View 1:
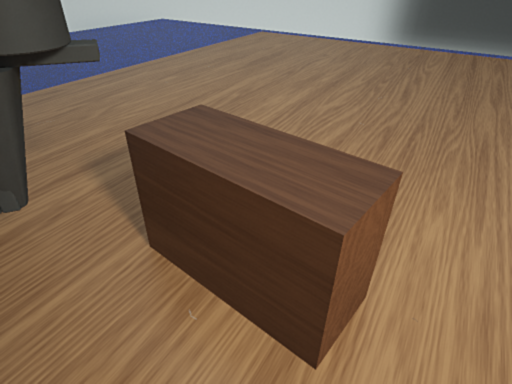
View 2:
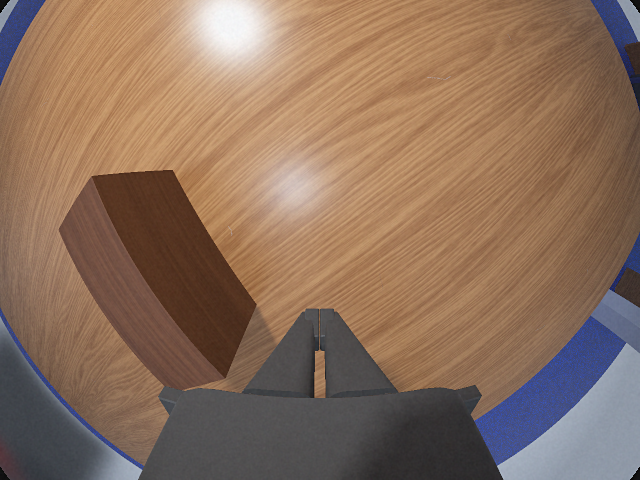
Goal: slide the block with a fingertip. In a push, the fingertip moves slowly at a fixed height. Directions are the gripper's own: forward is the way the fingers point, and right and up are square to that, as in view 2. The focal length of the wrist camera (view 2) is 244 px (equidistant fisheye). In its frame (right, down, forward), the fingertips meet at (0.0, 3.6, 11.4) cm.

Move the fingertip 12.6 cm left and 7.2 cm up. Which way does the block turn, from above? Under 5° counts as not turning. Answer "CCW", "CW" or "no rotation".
CCW

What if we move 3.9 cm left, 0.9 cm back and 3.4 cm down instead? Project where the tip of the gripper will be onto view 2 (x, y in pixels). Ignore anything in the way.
(246, 372)

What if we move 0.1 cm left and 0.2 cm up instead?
(316, 312)

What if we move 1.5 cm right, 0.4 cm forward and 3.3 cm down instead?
(346, 358)

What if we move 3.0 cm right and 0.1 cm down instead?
(379, 315)
